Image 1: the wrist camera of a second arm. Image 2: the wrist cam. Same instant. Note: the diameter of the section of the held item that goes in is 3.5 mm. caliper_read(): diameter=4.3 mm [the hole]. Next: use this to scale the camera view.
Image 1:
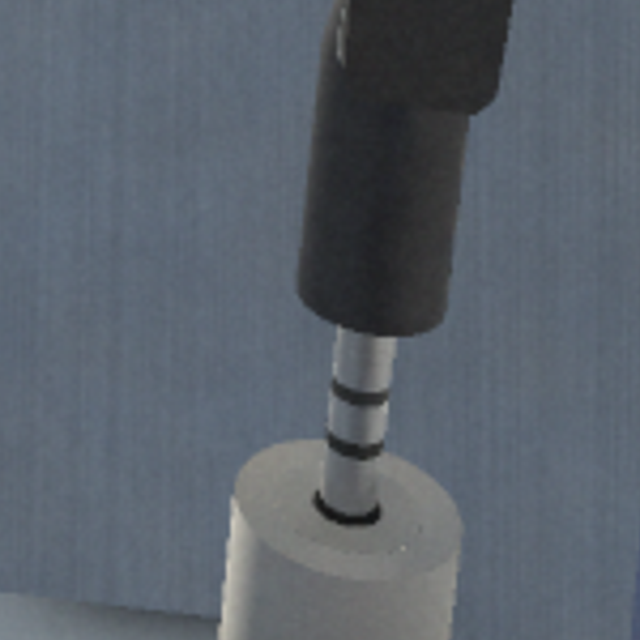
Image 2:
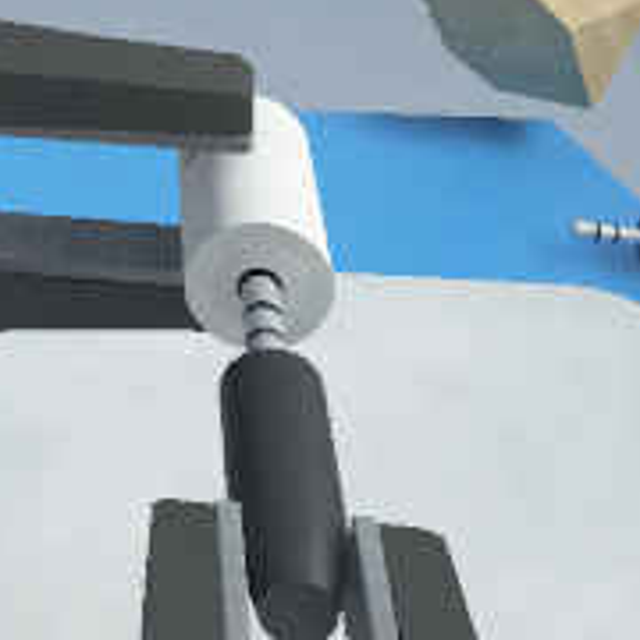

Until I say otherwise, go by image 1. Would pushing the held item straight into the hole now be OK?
Yes. It's lined up and straight, so slide it straight in.
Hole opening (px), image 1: (347, 506)
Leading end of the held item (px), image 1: (347, 504)
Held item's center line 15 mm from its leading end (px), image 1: (372, 281)
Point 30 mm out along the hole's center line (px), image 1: (398, 50)
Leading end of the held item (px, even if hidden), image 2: (259, 288)
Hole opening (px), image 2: (259, 287)
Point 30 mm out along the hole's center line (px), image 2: (289, 537)
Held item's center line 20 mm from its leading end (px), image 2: (277, 443)
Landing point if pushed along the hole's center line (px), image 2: (259, 287)
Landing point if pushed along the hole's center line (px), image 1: (347, 506)
